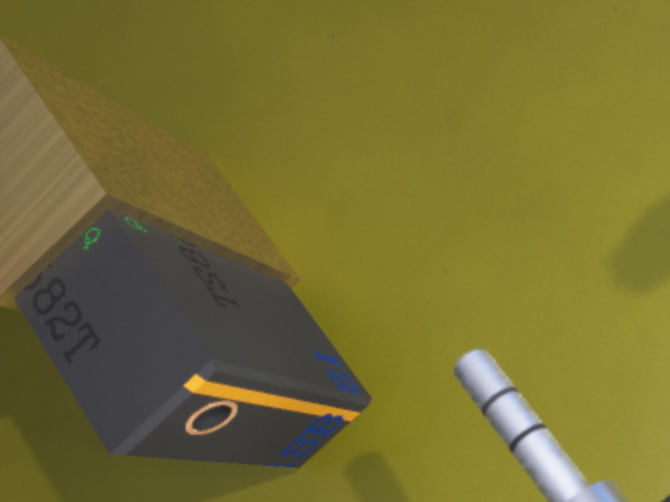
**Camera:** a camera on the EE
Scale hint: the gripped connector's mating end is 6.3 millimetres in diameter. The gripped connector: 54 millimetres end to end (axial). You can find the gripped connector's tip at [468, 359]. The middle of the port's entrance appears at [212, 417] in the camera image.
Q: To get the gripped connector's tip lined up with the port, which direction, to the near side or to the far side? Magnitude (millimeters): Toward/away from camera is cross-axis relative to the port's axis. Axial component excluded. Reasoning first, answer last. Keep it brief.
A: Tip at [468, 359], port at [212, 417]
Gap along the axis ≈ 26.3 mm
Pushed straight in, it lands at [375, 242]
Its miss has a component of 67.1 px to the near side
Scale that way ≈ 3.24 px/mm
Offset = 67.1 / 3.24 = 20.7 mm
Answer: Far side, 20.7 mm
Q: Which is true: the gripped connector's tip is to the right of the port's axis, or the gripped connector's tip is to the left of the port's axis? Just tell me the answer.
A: Right
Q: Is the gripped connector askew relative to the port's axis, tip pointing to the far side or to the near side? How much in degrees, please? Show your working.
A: If it were straight, the gripped connector would be seen about 66° from end-on
It's seen about 61° from end-on
Its back end leans 66 - 61 = 5° to the near side, so its tip points to the far side
Answer: Far side, 5°
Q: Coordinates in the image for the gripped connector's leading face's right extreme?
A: [480, 352]
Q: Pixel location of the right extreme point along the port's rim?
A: [230, 406]
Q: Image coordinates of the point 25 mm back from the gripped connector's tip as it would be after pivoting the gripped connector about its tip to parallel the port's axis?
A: [565, 482]
